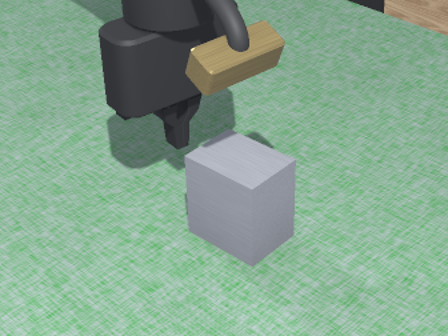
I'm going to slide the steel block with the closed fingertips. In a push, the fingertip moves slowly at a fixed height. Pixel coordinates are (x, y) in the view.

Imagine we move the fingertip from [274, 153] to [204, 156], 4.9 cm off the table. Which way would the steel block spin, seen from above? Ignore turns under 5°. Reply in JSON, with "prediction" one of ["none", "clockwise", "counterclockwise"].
{"prediction": "counterclockwise"}
